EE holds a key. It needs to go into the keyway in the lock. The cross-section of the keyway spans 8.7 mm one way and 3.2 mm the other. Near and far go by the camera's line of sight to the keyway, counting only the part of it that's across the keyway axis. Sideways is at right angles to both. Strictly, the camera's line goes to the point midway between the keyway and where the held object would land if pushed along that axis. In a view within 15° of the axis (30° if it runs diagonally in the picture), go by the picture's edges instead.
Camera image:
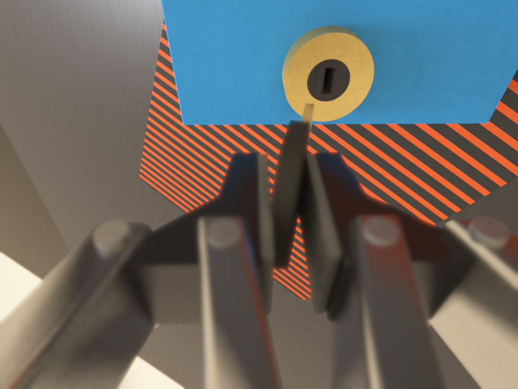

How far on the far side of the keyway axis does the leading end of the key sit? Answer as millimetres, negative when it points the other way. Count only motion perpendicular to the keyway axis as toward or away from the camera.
0.5

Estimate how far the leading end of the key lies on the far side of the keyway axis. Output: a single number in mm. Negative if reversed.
0.5

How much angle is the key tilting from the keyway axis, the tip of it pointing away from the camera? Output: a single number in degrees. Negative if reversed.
9

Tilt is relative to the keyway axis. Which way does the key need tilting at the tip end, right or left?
Left

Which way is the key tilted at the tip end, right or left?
Right

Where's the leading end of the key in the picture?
(309,112)

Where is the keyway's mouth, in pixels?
(328,81)

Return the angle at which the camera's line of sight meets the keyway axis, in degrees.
25°

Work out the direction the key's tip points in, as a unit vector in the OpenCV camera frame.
[0.22, -0.60, 0.77]

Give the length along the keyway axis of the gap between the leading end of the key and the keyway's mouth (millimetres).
13.3 mm

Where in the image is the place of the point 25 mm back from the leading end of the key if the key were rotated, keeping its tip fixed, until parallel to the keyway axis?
(323,160)

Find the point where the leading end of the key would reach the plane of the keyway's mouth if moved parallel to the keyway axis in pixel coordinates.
(304,94)

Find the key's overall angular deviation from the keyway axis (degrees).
14°
